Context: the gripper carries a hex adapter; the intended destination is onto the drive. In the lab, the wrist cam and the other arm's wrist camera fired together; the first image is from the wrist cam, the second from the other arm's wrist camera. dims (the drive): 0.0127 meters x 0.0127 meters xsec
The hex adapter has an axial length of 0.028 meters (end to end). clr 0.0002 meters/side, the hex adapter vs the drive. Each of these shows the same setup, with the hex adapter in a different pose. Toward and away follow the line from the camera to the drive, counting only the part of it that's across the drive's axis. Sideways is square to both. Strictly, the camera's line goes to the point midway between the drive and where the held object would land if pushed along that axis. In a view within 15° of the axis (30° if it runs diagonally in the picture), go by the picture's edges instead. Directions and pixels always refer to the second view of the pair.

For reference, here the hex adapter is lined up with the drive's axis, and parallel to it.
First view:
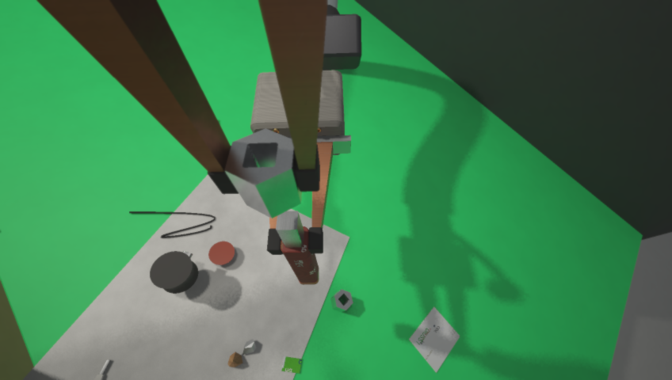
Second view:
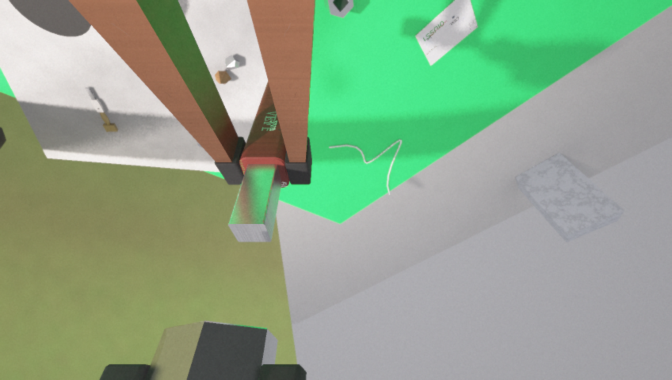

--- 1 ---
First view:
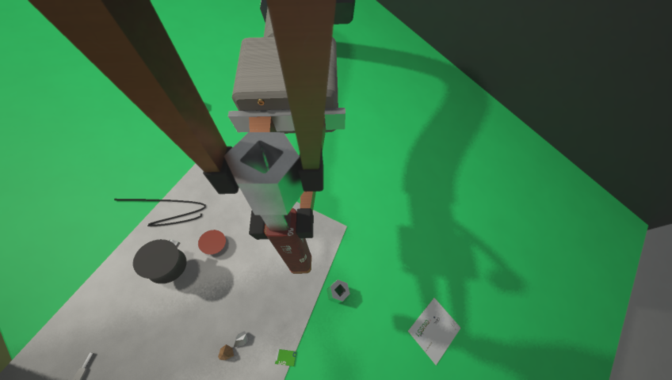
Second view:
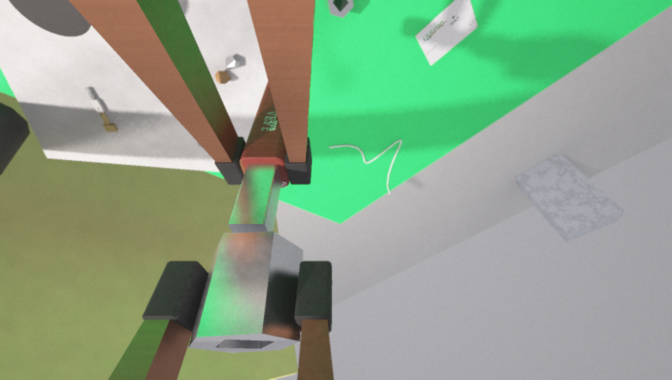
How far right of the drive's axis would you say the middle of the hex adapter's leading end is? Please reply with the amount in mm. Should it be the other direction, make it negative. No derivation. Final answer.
4

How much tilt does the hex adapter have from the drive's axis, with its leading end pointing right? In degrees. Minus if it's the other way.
-3

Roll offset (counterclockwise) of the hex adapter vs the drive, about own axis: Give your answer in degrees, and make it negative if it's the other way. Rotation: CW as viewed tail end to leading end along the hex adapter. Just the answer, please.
-30
